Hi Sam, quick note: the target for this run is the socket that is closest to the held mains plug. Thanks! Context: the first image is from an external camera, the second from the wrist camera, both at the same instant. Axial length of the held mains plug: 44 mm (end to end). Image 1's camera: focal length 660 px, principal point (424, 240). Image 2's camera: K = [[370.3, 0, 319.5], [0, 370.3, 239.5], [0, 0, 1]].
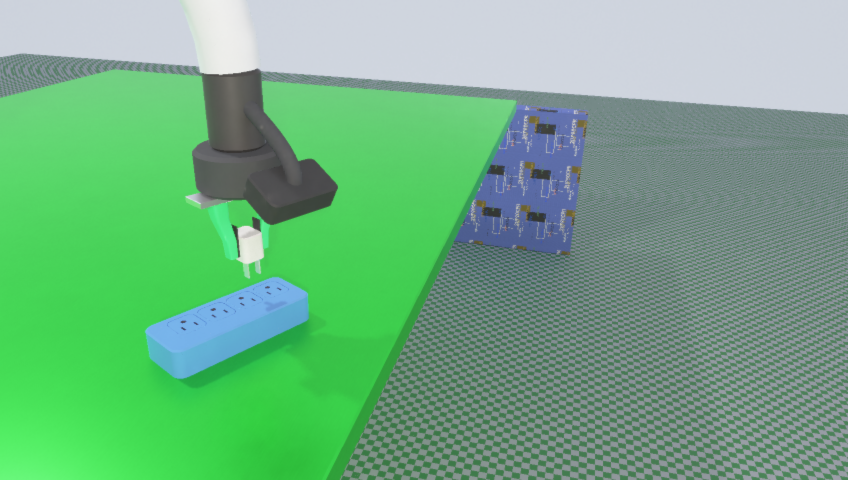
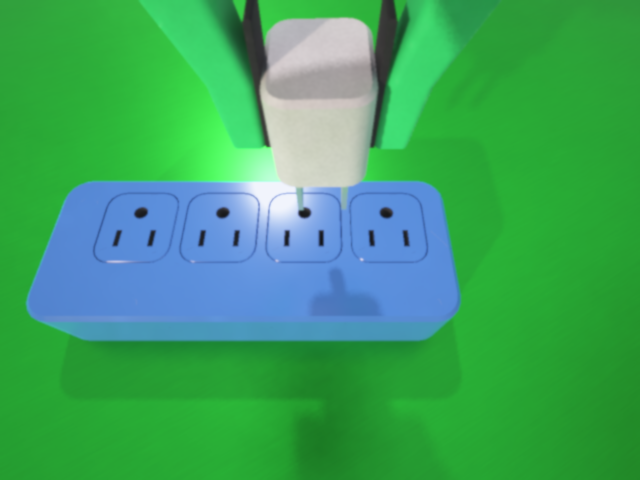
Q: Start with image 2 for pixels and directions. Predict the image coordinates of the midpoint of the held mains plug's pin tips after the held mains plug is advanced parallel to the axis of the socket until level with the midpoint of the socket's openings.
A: (321, 232)
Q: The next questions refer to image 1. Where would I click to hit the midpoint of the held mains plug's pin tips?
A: (249, 273)
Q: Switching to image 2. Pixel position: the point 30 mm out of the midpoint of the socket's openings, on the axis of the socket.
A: (300, 176)
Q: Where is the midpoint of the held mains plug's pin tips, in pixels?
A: (322, 187)
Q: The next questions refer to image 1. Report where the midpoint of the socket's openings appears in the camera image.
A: (244, 300)
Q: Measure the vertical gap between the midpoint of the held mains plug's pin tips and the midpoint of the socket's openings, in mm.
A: 28.2
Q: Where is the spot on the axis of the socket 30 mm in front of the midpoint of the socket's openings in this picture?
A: (242, 273)
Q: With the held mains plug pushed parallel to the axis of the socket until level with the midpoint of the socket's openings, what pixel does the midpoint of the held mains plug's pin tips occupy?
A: (252, 298)
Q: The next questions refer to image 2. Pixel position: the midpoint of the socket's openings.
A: (304, 226)
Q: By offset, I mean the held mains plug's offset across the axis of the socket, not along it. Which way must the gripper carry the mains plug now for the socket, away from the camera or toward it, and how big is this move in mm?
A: Away from the camera, 3.0 mm.
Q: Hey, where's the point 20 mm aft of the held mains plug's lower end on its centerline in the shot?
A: (321, 141)
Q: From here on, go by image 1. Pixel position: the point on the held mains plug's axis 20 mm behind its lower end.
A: (247, 255)
